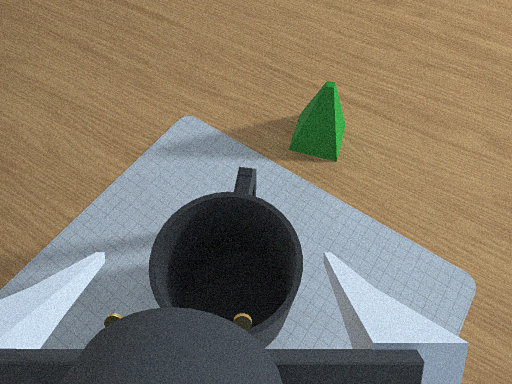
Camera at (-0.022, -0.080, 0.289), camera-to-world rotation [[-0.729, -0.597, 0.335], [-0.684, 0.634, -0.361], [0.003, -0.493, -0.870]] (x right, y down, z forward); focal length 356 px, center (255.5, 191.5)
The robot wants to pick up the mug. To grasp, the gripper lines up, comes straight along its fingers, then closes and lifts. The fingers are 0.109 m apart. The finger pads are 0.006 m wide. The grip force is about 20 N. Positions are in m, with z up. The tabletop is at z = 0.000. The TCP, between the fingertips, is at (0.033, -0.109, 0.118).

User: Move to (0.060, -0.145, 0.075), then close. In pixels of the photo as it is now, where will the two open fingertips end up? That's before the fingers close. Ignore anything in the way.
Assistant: (150, 214) and (313, 215)

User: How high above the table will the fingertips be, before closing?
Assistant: 0.075 m

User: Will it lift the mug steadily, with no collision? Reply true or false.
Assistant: true
